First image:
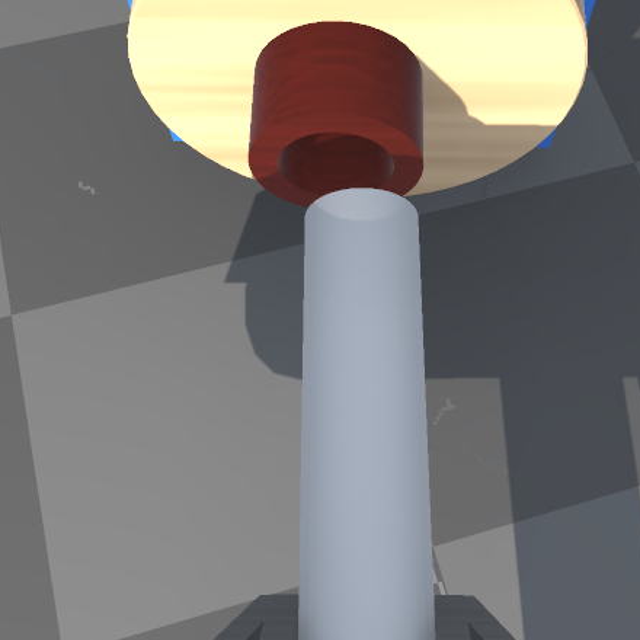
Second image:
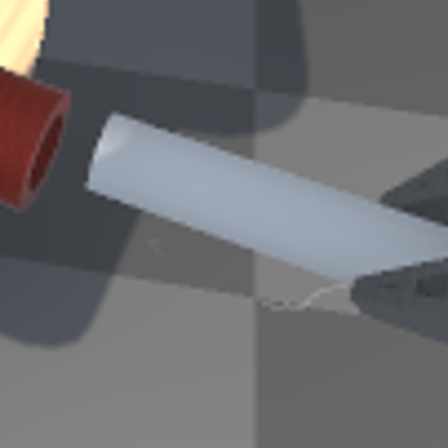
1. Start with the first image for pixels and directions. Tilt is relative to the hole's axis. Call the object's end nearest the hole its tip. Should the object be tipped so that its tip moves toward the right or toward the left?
Its tip should move toward the right.
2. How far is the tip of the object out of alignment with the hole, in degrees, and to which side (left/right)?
2 degrees, left
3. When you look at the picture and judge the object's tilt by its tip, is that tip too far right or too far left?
The tip is too far left.
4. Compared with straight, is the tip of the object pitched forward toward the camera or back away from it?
The tip is pitched back away from the camera.
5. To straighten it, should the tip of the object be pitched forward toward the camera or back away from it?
The tip should be pitched forward toward the camera.
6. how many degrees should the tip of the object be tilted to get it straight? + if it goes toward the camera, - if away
+2°
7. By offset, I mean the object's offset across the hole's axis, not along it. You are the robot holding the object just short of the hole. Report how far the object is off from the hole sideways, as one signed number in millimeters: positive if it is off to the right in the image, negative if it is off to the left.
+3.2 mm
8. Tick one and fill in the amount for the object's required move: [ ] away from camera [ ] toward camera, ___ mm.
Away from camera, 1.8 mm
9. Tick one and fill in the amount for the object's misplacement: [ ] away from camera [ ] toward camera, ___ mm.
Toward camera, 1.8 mm
